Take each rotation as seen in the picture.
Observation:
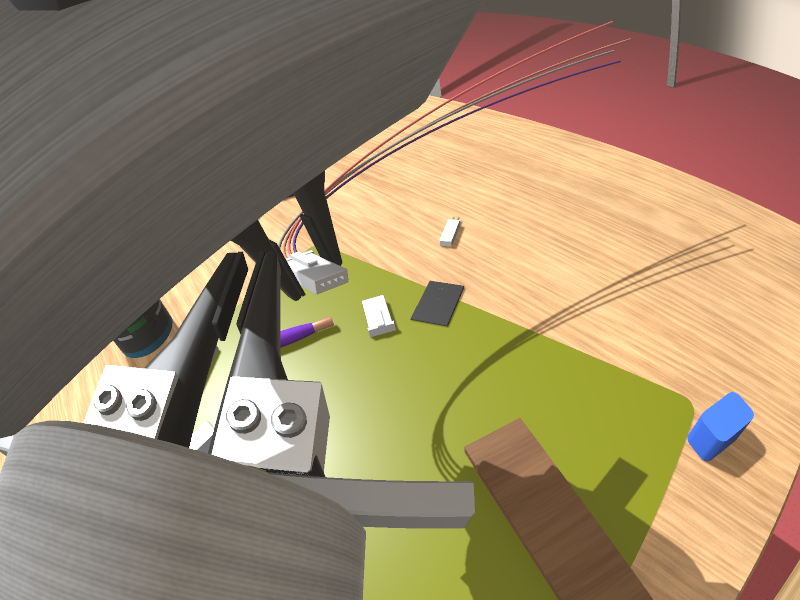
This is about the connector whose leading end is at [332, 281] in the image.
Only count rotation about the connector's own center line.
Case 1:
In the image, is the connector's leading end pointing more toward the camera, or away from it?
Toward

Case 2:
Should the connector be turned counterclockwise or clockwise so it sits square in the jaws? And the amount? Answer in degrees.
Counterclockwise, 20°
